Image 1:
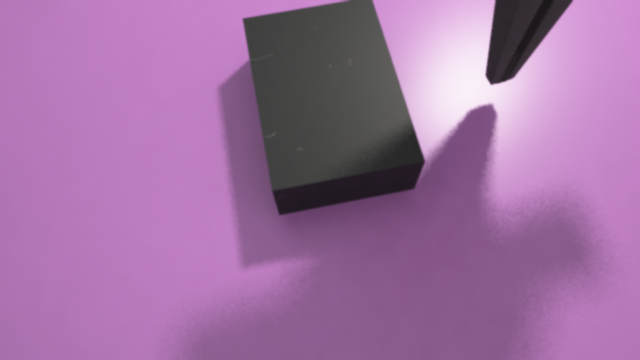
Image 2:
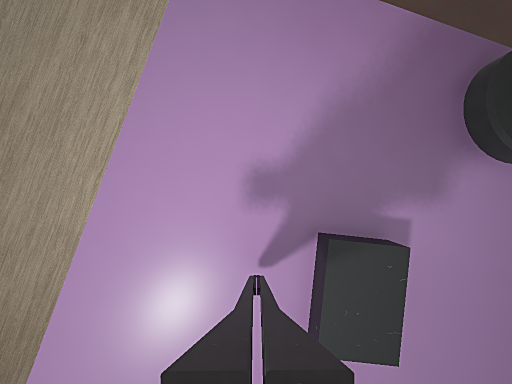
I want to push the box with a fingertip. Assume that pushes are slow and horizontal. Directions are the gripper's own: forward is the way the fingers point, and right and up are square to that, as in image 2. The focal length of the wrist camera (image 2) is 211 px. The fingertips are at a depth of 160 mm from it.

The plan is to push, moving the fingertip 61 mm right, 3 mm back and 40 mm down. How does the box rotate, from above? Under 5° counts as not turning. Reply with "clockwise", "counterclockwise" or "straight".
counterclockwise
